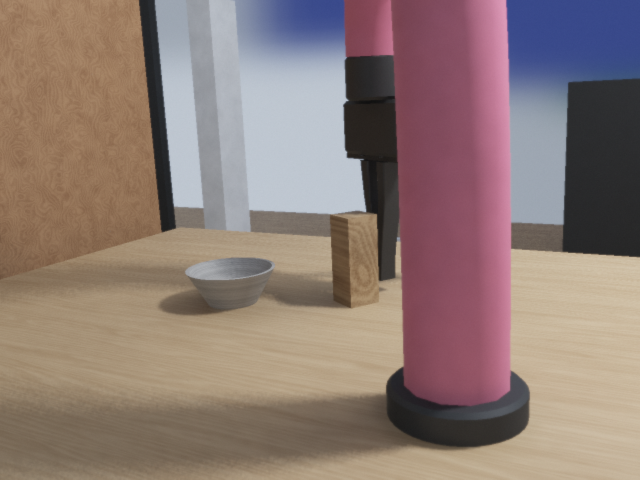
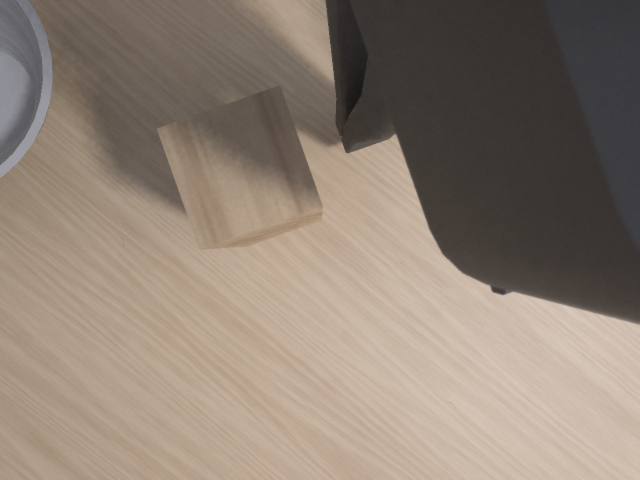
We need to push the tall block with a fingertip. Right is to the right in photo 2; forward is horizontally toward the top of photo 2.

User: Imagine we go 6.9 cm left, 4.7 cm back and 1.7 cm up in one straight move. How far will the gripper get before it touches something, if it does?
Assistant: About 1.8 cm
